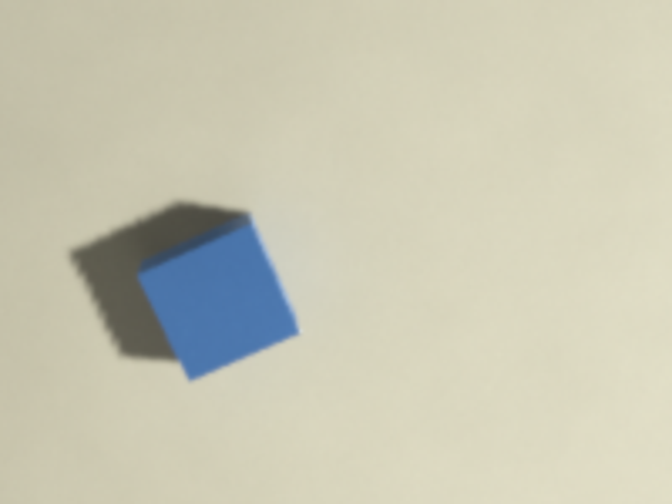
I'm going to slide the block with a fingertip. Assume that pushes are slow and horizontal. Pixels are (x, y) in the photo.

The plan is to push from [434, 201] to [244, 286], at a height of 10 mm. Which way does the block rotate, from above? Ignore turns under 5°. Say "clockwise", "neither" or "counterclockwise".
neither
